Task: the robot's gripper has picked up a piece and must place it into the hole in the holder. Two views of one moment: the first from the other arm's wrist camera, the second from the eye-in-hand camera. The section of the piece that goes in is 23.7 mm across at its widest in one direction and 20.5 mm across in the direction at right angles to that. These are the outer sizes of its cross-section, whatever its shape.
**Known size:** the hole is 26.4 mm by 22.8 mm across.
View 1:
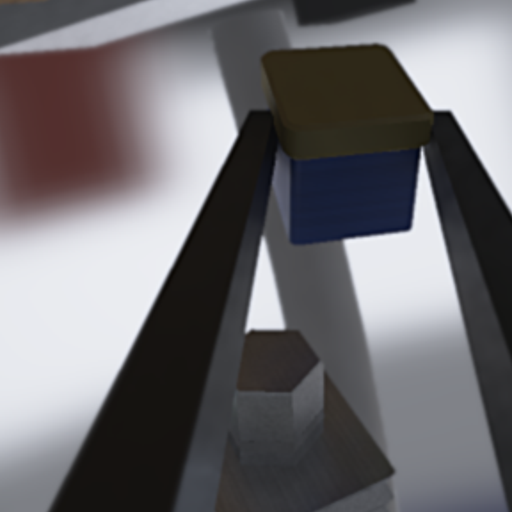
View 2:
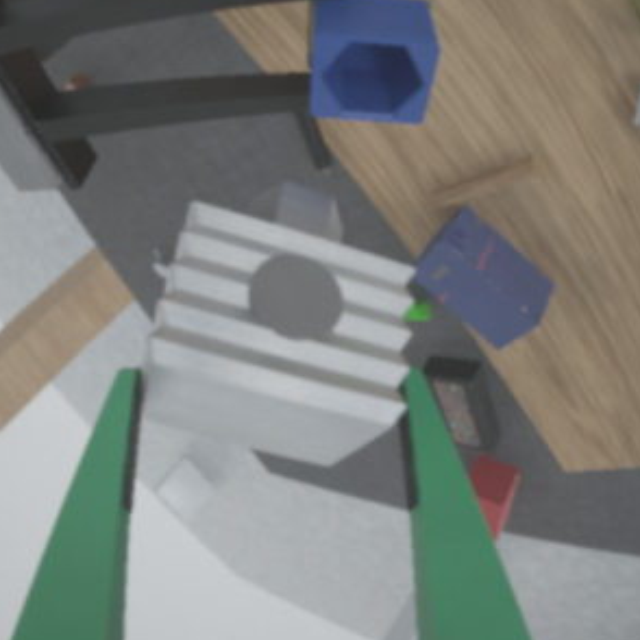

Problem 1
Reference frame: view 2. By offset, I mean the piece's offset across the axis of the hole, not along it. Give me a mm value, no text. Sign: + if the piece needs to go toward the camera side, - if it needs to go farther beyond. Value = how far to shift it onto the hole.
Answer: 16.5

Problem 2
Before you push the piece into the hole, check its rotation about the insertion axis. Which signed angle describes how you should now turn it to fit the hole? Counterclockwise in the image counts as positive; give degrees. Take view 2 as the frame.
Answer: +14°

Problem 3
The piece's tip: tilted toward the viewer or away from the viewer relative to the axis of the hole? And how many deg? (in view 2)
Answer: 2° away

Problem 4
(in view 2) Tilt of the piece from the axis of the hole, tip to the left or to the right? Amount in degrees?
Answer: 6° right

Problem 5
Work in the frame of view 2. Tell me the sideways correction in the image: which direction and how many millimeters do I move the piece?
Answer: Right, 19.1 mm

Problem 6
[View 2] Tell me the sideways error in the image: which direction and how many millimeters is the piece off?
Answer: Left, 19.1 mm
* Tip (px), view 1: (269, 358)
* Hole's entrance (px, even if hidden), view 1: (336, 194)
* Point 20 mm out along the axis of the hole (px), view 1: (332, 262)
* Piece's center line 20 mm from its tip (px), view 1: (272, 426)
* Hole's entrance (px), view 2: (372, 82)
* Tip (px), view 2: (297, 212)
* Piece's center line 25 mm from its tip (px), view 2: (279, 299)
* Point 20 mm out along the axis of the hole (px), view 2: (377, 135)
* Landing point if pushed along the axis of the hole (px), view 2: (301, 129)
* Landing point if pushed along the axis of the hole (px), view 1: (270, 256)

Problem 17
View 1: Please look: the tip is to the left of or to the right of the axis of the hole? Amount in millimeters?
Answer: 13.8 mm left

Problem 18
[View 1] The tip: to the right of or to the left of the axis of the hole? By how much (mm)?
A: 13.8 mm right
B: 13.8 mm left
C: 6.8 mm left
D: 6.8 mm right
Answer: B

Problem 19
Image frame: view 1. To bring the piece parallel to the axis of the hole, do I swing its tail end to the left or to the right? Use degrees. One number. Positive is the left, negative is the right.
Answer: 2

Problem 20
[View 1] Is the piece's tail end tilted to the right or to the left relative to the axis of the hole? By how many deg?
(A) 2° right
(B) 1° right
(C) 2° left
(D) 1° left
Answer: A

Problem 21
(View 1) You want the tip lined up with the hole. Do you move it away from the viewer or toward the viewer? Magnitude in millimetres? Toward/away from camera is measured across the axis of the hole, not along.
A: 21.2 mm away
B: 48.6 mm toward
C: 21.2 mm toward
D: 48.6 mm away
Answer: A

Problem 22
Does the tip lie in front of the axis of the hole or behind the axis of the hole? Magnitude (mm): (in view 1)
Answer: 21.2 mm in front
